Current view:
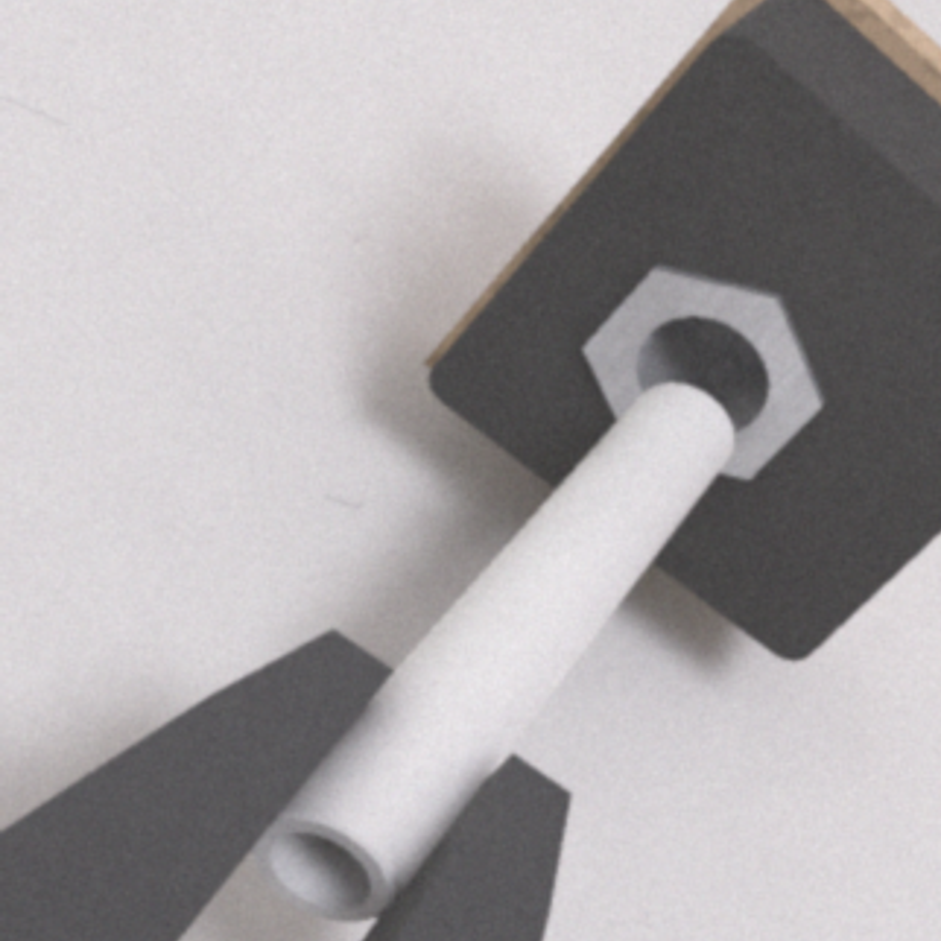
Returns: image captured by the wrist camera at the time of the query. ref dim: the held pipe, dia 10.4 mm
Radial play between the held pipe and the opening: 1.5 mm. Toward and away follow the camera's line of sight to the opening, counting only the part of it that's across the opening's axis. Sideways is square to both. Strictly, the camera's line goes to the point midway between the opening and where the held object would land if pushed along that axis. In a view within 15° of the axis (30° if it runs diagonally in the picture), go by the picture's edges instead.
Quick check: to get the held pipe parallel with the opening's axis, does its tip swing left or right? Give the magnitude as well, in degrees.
Left, 2 deg
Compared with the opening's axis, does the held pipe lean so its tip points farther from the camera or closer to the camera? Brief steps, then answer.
If it were straight, the held pipe would be seen about 33° from end-on
It's seen about 40° from end-on
Its rear end leans 40 - 33 = 7° farther from the camera, so its tip points closer to the camera
=> Closer
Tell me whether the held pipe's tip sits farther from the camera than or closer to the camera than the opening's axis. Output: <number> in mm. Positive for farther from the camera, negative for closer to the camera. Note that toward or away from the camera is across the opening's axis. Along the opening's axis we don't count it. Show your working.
Tip at (683,428), opening at (702,377)
Gap along the axis ≈ 2.9 mm
Pushed straight in, it lands at (693,415)
Its miss has a component of 37.1 px farther from the camera
Scale that way ≈ 8.56 px/mm
Offset = 37.1 / 8.56 = 4.3 mm
=> +4.3
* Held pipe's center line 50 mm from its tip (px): (399,775)
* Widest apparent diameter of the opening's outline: 138 px
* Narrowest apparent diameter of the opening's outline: 114 px
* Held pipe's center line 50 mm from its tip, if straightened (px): (457,741)
